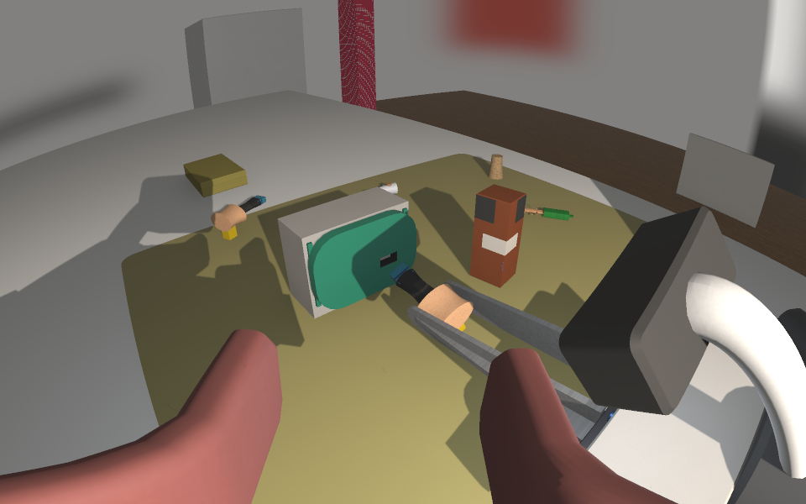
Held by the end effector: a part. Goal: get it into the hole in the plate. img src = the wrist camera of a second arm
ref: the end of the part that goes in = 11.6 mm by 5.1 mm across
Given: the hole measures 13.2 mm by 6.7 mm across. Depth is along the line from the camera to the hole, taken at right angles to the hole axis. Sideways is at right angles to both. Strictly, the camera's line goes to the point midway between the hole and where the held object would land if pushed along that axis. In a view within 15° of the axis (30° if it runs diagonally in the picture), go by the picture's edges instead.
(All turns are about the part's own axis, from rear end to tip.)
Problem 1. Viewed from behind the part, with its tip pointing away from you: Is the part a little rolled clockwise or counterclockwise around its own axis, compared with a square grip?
counterclockwise
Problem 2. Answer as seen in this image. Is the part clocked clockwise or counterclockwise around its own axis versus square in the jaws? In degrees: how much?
counterclockwise, 17°
